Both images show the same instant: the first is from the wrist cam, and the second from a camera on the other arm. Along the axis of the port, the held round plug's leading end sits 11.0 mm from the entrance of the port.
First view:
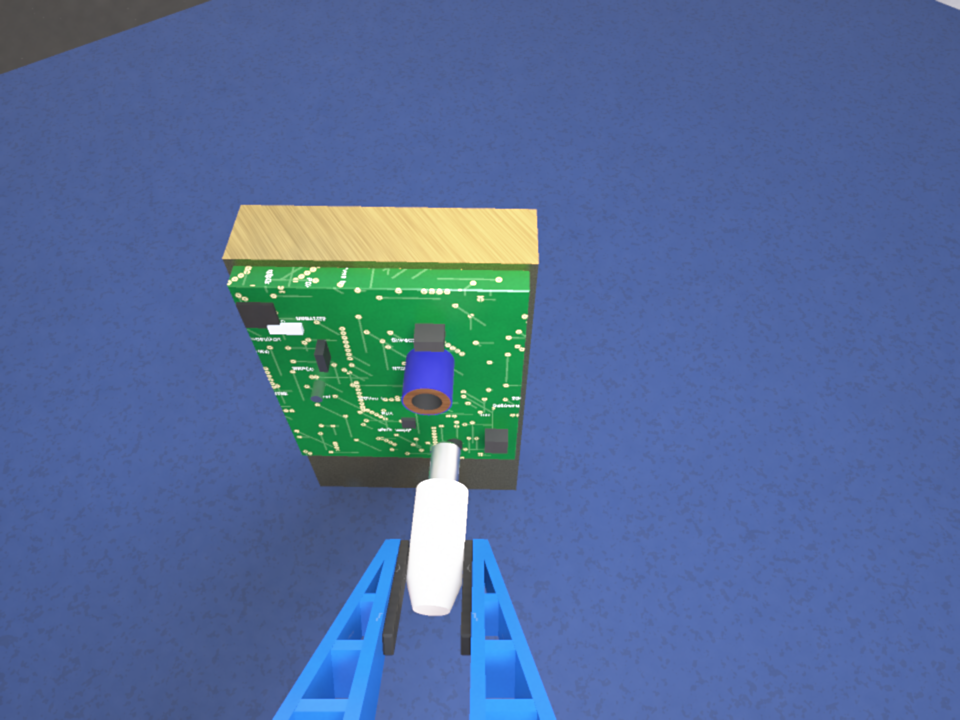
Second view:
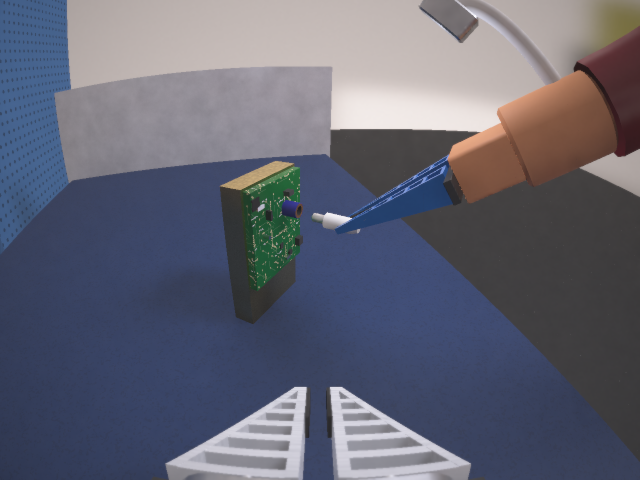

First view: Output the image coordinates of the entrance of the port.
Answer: (426,401)
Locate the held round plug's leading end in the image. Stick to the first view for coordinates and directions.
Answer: (446,446)
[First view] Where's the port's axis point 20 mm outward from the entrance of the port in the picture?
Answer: (421,463)
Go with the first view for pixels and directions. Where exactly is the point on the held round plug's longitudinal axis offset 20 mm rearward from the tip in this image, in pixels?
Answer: (440,510)
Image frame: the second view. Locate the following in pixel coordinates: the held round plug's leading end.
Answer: (312,217)
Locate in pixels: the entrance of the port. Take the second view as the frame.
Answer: (299,210)
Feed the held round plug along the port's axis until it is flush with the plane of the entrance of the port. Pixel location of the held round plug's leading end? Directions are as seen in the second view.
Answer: (302,214)
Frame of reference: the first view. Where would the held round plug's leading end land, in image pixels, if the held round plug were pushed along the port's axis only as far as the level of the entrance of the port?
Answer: (448,413)
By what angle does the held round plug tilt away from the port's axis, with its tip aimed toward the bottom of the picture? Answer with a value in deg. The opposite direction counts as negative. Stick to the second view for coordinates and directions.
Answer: -1
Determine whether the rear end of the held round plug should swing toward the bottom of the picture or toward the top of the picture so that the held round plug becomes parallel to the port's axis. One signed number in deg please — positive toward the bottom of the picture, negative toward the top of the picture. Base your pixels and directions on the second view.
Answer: -1
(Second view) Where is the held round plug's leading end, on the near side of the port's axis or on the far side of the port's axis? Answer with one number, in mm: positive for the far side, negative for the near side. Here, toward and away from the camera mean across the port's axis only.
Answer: 8.3
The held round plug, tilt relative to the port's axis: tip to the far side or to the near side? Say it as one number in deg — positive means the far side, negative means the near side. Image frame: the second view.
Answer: 1
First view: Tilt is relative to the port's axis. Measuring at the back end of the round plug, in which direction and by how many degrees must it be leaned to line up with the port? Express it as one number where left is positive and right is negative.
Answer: -2°
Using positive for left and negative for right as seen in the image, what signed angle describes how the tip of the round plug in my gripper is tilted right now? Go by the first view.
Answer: -2°
